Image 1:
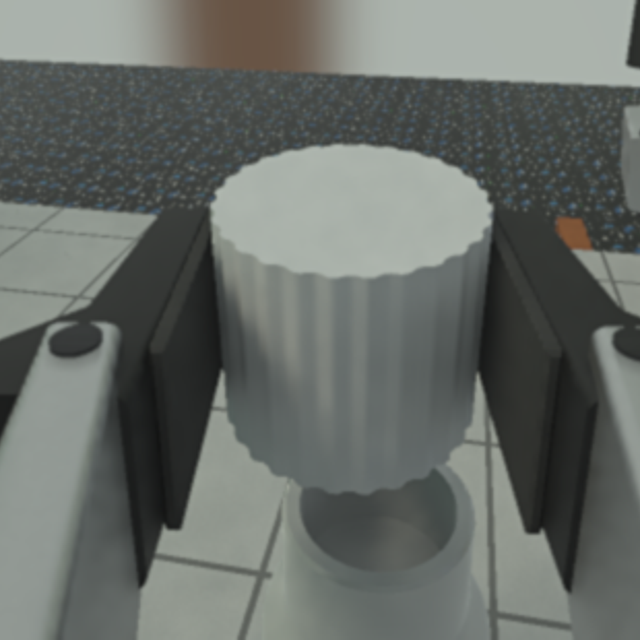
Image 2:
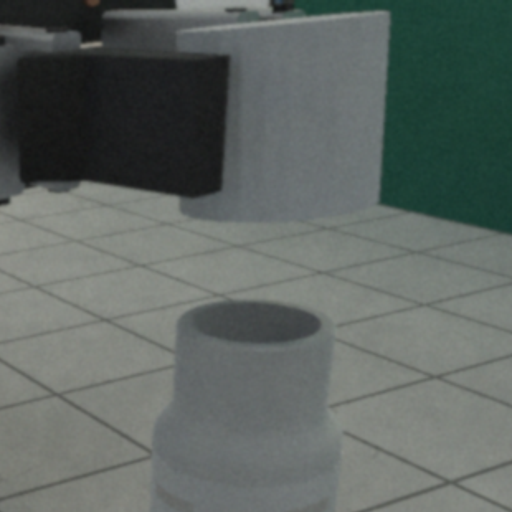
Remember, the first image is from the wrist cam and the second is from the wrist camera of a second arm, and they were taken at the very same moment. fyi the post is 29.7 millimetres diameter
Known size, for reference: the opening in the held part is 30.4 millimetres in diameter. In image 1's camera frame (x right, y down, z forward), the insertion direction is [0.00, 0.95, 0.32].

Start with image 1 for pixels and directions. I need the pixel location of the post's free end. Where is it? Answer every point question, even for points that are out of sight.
(377, 502)
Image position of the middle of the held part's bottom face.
(349, 390)
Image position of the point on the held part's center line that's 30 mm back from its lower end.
(350, 206)
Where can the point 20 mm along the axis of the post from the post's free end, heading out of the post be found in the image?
(380, 394)
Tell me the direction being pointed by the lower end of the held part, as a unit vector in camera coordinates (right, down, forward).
[0.01, 0.92, 0.39]
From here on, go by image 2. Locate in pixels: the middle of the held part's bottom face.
(276, 204)
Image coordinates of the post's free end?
(255, 321)
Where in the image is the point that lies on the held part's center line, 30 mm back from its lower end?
(280, 27)
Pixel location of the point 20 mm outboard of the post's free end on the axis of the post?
(263, 216)
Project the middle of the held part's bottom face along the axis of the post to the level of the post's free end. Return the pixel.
(267, 315)
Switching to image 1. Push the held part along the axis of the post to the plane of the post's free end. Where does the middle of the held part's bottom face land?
(348, 506)
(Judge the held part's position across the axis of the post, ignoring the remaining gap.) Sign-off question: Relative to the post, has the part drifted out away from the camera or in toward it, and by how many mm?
In toward the camera, 1 mm
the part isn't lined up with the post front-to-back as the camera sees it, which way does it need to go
back, away from the camera
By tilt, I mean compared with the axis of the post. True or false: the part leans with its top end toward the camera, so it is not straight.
True
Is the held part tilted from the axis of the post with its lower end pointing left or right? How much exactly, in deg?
0.0 degrees
